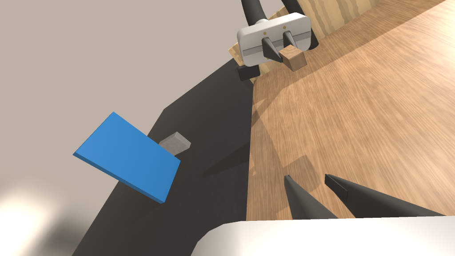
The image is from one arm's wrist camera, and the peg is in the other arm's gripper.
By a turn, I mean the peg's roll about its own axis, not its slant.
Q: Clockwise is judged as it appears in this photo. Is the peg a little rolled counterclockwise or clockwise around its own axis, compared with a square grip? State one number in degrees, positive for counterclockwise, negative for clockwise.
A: +15.2
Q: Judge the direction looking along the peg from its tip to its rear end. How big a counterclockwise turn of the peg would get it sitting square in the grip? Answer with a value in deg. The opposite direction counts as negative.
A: -15.2
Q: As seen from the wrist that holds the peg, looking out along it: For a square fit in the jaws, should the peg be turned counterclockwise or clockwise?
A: Counterclockwise
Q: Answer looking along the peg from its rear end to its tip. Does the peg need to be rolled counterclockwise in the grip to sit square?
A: Yes
